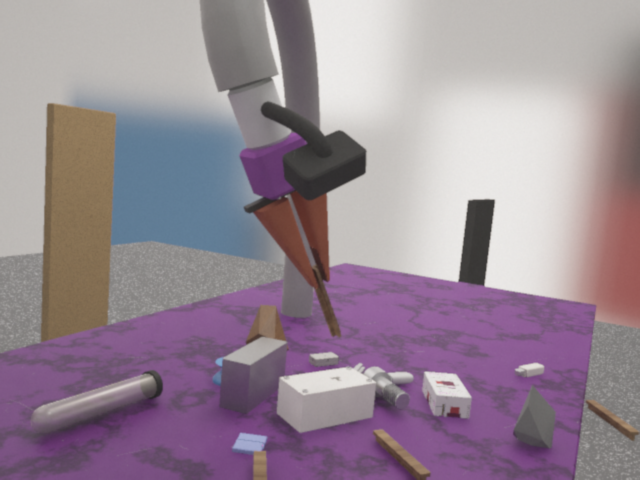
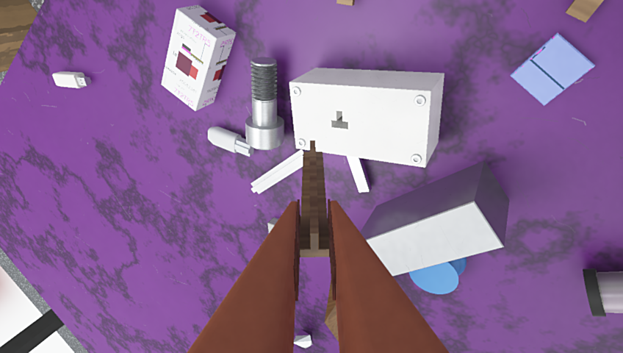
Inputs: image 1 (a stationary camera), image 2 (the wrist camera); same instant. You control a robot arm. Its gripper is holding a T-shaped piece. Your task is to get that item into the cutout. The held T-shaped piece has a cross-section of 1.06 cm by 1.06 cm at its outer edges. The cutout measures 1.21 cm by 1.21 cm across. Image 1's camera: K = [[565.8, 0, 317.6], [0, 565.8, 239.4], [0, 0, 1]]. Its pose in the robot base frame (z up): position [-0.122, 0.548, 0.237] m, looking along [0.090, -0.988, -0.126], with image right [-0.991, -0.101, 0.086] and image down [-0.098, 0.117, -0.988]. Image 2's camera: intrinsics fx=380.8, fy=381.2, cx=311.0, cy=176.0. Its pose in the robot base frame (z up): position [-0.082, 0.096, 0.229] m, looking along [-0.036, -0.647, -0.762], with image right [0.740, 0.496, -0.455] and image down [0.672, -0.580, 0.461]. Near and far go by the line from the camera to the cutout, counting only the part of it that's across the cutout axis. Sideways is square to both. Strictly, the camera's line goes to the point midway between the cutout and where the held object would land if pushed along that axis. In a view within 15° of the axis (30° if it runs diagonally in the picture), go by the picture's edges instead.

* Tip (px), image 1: [338, 335]
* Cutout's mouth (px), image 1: [337, 379]
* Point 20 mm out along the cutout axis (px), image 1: [338, 361]
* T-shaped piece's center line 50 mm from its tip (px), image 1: [323, 295]
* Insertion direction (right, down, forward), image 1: [-0.09, 0.99, 0.13]
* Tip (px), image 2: [312, 149]
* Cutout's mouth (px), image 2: [339, 119]
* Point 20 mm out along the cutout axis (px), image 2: [326, 131]
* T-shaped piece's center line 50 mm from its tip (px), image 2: [313, 197]
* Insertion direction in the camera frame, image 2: [0.46, -0.46, 0.76]
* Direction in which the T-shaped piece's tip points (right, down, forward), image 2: [0.00, -0.47, 0.88]
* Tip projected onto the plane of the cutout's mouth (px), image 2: [347, 117]
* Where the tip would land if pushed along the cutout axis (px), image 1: [333, 380]

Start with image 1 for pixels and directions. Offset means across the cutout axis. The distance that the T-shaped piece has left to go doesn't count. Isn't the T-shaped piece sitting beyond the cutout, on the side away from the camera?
No

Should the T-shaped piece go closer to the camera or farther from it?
Farther

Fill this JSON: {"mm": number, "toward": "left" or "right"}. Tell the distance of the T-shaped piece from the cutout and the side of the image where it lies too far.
{"mm": 3.5, "toward": "left"}

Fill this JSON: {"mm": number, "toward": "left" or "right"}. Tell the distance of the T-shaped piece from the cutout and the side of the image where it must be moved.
{"mm": 3.5, "toward": "right"}

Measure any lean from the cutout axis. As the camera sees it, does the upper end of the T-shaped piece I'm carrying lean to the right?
No

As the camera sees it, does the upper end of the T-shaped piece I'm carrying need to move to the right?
Yes

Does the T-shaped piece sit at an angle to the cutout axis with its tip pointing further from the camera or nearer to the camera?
Further

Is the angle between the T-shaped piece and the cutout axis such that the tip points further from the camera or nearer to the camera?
Further

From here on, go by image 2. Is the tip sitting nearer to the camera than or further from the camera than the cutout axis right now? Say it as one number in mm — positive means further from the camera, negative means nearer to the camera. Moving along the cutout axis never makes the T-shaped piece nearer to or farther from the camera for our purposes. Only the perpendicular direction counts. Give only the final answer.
-5.7

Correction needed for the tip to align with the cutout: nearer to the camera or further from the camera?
Further
